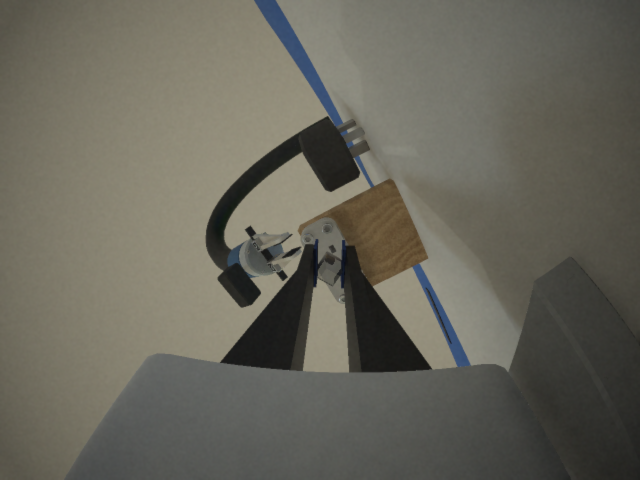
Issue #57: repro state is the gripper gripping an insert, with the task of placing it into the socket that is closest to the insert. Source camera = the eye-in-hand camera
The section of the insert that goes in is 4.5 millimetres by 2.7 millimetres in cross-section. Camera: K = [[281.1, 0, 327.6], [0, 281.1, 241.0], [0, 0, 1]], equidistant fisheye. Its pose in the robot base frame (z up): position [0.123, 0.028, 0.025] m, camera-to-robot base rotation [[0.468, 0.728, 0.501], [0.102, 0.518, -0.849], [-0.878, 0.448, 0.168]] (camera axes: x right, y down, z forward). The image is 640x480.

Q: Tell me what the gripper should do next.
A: Roll the insert 30° clockwise, as seen from its back end. Shift the insert 1.4 mm to the right and 3.9 mm away from the viewer. Then guide it straight in.
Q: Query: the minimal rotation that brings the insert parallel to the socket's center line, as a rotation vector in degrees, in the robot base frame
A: [0, 0, 0]
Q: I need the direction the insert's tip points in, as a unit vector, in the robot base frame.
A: [0.25, -0.97, 0.00]
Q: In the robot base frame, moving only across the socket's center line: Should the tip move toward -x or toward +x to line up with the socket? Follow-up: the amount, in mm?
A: 3.9 mm +x
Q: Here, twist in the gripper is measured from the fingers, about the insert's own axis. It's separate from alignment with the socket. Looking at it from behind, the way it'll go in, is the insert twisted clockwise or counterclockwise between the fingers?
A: clockwise
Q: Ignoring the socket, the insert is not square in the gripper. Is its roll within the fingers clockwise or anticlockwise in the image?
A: Clockwise
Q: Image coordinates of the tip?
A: (330, 255)
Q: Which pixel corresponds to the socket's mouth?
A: (332, 249)
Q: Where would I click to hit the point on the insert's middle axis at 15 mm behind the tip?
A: (329, 266)
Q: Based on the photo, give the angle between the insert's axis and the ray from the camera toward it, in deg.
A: 22
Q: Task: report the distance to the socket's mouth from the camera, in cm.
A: 17.7 cm
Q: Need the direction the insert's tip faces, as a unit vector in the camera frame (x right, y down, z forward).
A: [0.02, -0.32, 0.95]
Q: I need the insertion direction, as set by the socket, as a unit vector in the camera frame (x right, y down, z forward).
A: [0.02, -0.32, 0.95]
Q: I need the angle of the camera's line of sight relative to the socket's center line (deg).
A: 20
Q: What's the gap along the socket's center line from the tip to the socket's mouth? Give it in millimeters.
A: 20.3 mm
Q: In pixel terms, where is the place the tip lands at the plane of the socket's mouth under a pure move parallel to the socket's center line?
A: (330, 243)
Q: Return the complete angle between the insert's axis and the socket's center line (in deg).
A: 0
